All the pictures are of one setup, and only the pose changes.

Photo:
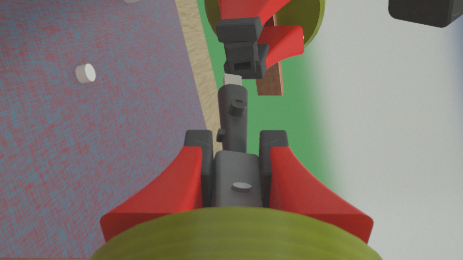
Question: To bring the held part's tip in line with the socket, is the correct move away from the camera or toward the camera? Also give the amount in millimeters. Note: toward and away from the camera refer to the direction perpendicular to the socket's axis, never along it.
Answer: Away, 2 mm
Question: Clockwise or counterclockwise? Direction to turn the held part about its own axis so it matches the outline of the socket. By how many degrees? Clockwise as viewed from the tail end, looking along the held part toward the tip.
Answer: Counterclockwise, 22.1°
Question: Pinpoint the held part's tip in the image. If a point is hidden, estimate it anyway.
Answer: (232, 77)

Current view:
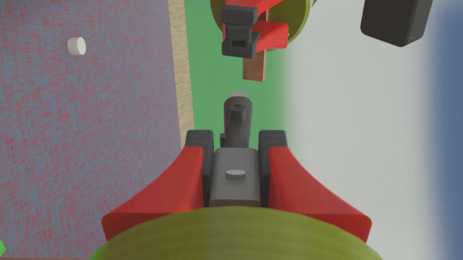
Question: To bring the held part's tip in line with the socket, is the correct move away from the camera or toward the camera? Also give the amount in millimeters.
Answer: Away, 2 mm
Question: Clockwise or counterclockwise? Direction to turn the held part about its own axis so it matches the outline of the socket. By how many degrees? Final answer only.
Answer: Clockwise, 0.4°
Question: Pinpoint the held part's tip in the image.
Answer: (238, 94)

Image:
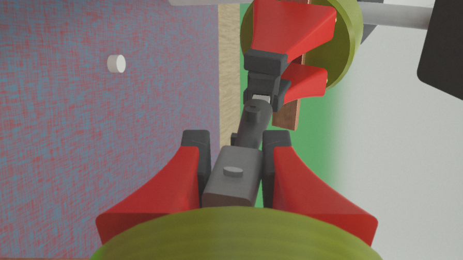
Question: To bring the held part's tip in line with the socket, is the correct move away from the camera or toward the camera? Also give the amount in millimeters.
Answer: Away, 6 mm
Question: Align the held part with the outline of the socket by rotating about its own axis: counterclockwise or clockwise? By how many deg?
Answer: 0.0°
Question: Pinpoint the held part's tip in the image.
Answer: (261, 98)
